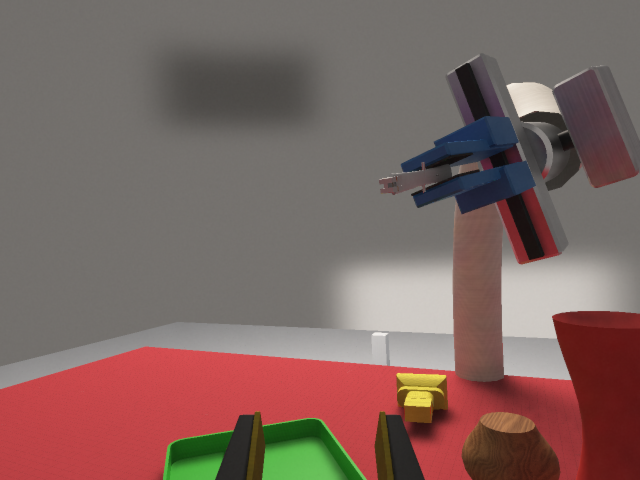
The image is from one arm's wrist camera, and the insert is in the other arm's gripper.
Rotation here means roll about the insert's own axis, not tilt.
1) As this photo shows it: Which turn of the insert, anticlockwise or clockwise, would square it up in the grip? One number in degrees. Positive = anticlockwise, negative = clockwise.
15

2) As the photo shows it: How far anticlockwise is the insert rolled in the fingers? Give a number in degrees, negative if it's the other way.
-15

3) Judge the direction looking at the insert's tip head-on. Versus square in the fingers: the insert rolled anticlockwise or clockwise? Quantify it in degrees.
clockwise, 15 degrees
